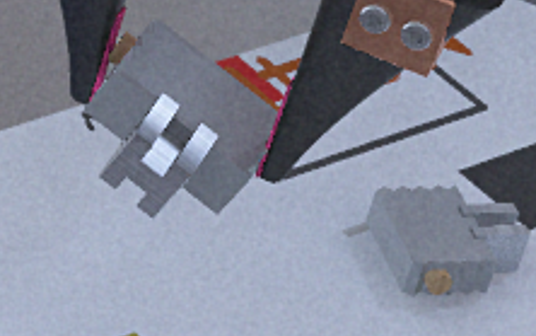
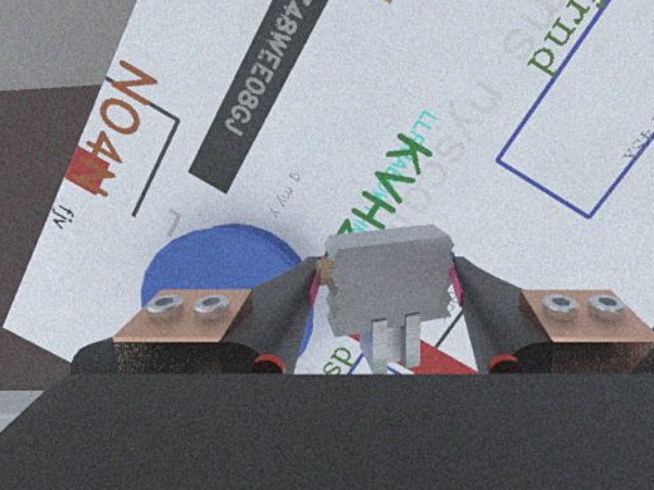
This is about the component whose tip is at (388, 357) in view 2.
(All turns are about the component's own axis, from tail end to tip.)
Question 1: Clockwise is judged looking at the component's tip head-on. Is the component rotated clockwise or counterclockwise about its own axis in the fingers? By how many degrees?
19° clockwise
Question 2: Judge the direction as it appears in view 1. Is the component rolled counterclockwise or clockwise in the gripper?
clockwise
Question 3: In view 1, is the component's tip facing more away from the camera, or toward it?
toward
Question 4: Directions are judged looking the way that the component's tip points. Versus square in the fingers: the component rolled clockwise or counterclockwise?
counterclockwise
